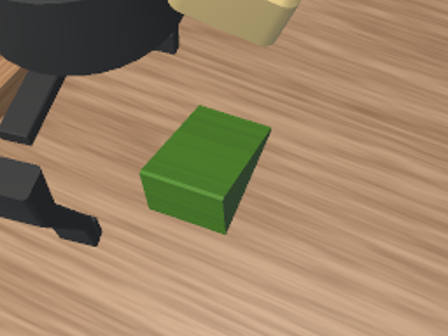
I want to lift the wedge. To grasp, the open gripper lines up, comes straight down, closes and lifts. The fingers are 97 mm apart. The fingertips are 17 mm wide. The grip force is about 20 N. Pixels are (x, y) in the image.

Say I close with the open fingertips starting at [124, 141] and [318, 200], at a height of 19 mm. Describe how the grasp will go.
It's held firmly, and lifts cleanly.
